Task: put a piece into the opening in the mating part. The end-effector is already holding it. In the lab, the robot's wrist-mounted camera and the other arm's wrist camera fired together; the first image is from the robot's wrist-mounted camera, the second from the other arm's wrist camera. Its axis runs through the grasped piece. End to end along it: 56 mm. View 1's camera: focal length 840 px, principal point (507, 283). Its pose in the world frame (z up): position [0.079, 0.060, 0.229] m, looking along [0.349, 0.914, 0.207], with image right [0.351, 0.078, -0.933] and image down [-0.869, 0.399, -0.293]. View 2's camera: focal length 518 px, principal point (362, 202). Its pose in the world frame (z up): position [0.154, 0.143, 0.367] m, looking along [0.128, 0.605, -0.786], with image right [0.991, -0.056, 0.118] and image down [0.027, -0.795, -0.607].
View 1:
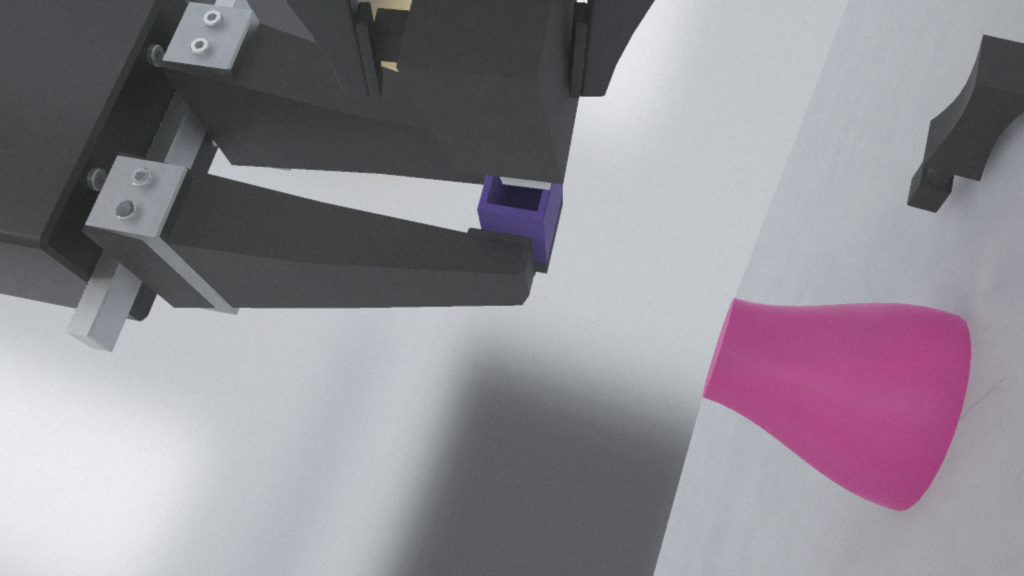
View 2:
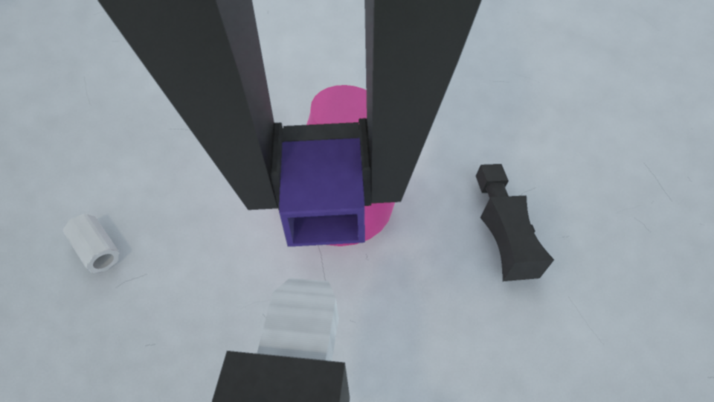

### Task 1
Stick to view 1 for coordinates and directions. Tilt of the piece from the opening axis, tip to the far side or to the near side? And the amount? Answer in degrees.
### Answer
8° to the far side

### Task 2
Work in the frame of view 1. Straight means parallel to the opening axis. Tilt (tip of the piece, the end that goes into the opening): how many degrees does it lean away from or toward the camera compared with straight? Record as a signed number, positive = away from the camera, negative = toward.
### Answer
8°

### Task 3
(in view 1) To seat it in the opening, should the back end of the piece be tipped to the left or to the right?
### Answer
right

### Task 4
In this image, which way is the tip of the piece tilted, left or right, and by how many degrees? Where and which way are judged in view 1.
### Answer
Right, 6 degrees

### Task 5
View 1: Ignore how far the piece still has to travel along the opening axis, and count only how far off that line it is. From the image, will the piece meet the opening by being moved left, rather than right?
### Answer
Yes

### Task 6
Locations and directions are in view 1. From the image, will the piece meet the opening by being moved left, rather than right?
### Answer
Yes

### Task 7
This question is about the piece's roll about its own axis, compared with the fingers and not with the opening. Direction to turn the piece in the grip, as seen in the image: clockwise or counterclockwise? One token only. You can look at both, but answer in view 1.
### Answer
counterclockwise

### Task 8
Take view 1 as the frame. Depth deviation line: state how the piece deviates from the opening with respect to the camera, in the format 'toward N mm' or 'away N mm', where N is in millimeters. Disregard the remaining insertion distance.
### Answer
toward 4.8 mm

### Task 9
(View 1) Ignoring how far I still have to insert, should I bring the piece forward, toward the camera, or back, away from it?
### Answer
I should bring it back.
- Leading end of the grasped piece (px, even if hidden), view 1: (536, 163)
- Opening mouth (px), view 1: (519, 175)
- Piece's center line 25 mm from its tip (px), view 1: (517, 104)
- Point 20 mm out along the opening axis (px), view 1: (513, 119)
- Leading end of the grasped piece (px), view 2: (310, 286)
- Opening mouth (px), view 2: (324, 229)
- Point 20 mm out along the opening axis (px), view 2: (325, 310)
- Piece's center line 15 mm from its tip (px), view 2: (297, 349)
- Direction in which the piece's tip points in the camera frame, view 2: [0.11, -0.76, 0.63]
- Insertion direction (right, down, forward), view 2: [-0.06, -0.80, 0.60]
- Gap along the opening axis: 11.9 mm
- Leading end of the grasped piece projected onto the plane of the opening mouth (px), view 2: (310, 241)
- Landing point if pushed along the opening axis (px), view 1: (538, 193)
